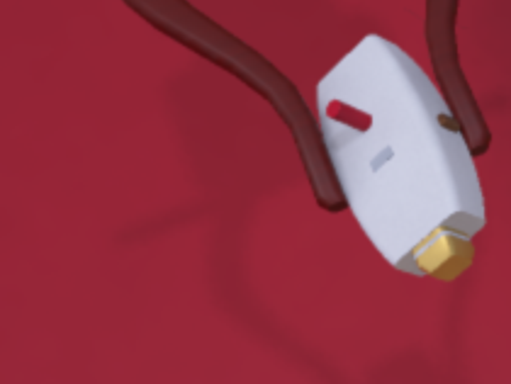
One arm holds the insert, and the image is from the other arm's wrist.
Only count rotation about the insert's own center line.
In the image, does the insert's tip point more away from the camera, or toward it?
Toward
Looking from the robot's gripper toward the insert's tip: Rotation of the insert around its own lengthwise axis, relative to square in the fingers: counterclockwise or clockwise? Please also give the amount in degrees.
Clockwise, 30°
